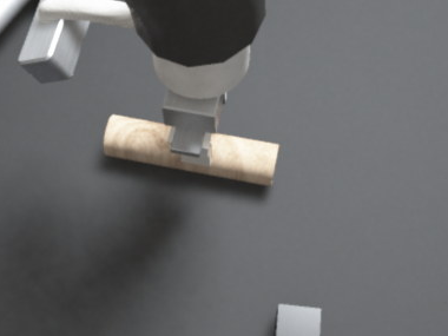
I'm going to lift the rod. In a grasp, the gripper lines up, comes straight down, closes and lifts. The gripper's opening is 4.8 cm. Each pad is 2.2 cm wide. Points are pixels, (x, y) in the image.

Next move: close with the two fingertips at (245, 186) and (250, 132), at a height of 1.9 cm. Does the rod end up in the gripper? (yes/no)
yes
